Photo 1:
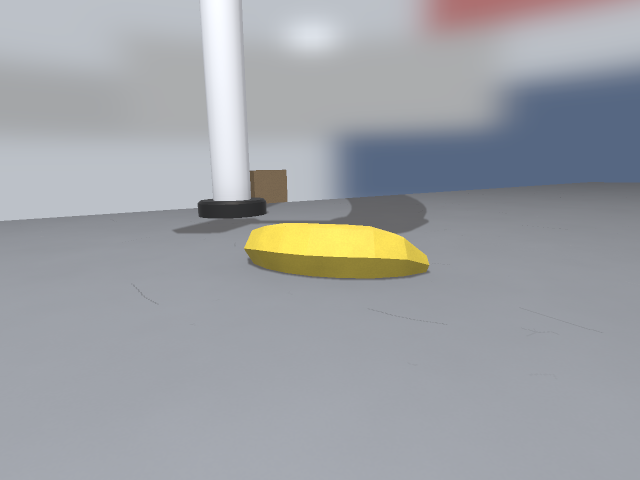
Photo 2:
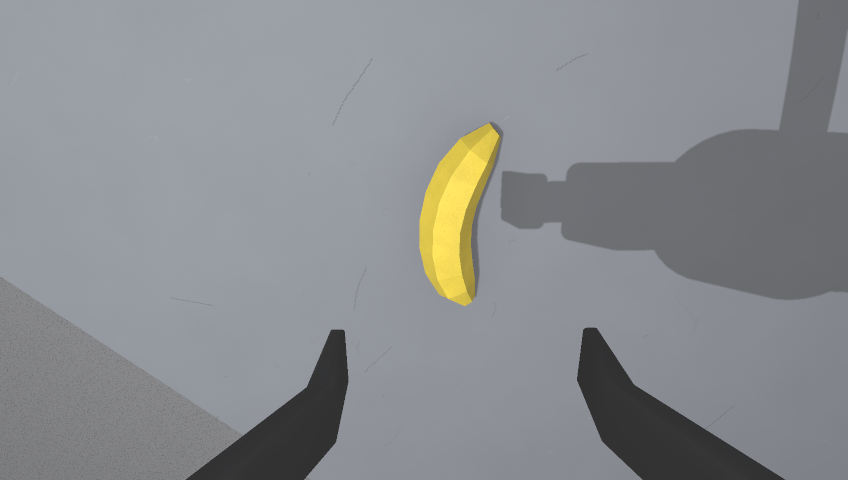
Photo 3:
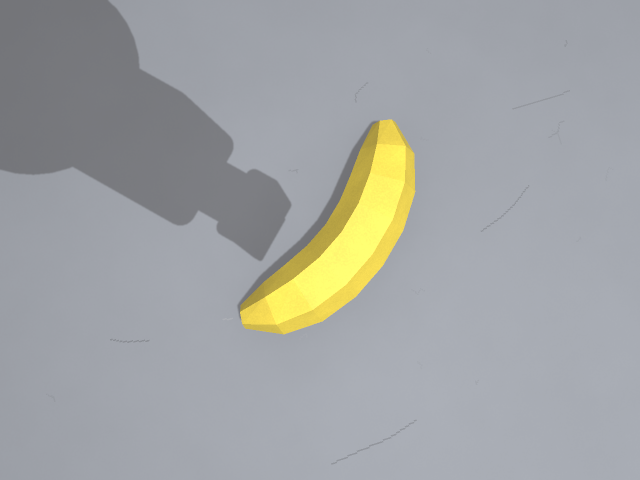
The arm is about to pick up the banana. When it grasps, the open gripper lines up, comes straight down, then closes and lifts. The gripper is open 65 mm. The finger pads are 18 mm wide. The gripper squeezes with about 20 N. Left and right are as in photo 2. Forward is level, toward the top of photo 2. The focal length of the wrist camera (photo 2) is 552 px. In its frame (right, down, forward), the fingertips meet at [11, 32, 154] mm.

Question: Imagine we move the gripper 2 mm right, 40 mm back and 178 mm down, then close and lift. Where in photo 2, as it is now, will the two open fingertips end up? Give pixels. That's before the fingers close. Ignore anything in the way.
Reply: [392, 235] and [500, 235]

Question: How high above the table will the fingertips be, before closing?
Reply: 4 mm

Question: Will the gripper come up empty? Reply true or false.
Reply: false
